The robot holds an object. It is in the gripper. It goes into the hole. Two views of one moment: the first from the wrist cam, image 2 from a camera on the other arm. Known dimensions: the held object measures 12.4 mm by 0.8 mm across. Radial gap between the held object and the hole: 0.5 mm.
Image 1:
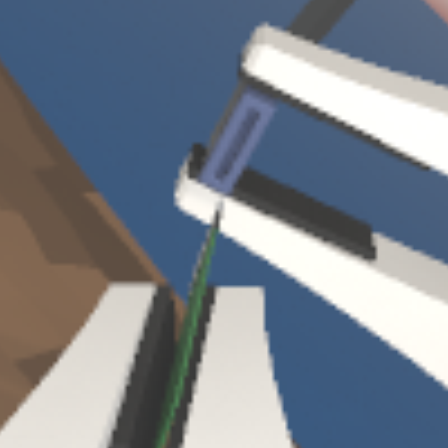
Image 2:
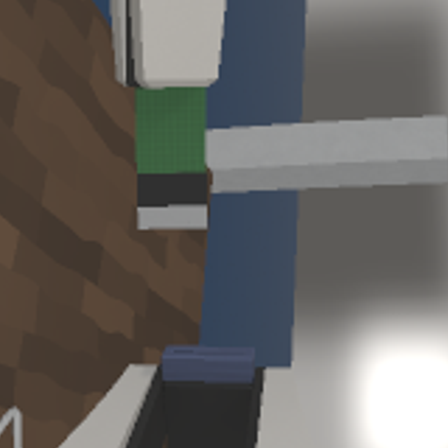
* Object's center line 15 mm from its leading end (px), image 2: (171, 144)
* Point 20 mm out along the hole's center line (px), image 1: (226, 192)
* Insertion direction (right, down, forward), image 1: [0.02, -0.27, 0.96]
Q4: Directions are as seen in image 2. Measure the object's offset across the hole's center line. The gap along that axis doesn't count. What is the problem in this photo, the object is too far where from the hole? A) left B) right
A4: A
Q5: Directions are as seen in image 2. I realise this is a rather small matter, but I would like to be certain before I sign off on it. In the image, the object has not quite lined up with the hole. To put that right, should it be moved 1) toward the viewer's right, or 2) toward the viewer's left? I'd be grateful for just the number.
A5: 1
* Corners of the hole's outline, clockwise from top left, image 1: (249, 109), (259, 114), (222, 182), (213, 177)
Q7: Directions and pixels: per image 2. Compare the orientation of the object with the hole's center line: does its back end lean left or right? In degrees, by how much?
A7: 0 degrees
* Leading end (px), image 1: (209, 236)
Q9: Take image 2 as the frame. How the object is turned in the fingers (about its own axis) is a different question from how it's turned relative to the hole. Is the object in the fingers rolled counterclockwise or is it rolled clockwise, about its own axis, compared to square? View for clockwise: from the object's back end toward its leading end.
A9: Clockwise
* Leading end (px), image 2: (172, 227)
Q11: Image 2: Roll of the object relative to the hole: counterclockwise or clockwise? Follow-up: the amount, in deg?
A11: 9 degrees counterclockwise
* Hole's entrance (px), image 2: (208, 351)
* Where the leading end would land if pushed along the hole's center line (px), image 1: (223, 177)
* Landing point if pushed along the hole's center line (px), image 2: (177, 351)
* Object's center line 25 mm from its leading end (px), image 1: (190, 317)
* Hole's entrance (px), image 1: (236, 146)
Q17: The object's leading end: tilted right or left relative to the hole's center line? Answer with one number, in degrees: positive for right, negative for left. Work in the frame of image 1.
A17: 0
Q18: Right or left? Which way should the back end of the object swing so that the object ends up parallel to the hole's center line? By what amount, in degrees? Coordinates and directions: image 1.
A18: 0 degrees
